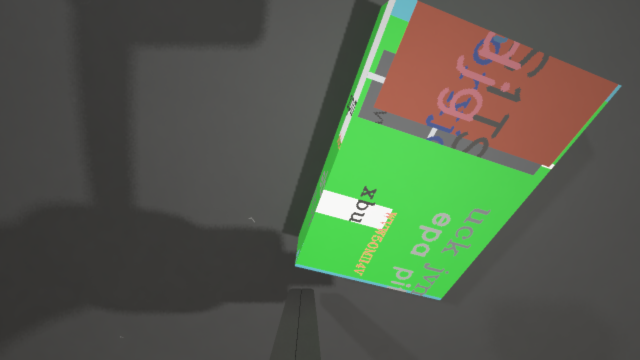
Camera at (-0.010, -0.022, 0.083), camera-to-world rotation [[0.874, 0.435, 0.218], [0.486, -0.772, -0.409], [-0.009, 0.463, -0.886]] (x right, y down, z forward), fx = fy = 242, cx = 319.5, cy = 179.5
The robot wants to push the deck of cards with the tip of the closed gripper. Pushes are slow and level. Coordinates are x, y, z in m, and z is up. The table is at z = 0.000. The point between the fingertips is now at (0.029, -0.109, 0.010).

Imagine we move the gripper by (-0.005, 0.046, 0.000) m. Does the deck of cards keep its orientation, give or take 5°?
No
